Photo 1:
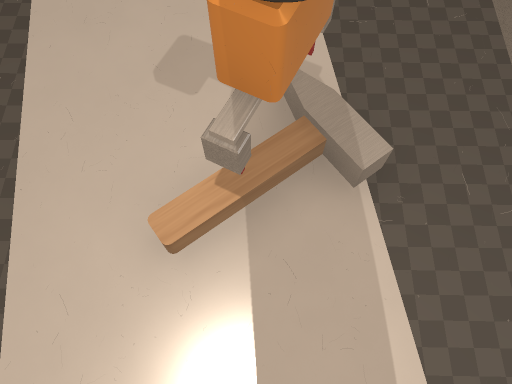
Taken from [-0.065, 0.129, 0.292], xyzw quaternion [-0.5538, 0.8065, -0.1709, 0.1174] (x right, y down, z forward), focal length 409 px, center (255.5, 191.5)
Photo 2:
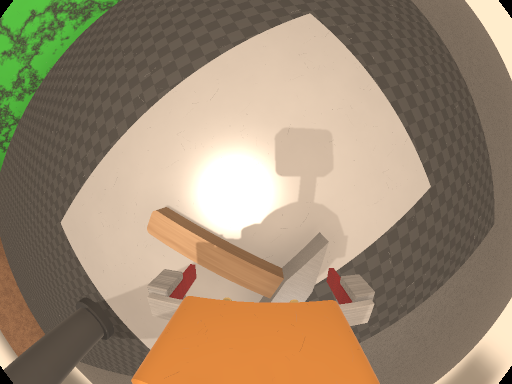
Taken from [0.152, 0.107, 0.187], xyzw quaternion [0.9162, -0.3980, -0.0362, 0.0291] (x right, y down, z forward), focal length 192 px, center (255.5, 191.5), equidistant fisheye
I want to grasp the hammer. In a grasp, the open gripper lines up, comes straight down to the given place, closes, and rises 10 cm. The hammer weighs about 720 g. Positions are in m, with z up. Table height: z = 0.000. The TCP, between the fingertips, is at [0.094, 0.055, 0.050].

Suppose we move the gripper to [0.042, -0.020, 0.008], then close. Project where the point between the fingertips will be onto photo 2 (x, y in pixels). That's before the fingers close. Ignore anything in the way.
[278, 320]

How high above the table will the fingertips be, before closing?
0.008 m

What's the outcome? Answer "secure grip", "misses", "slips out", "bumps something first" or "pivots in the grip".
slips out

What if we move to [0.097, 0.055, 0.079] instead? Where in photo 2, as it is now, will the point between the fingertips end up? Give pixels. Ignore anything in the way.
[264, 294]

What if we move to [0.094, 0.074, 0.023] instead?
[247, 249]

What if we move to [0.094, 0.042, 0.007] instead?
[271, 262]

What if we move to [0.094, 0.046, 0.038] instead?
[269, 275]

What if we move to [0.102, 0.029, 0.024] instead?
[288, 272]
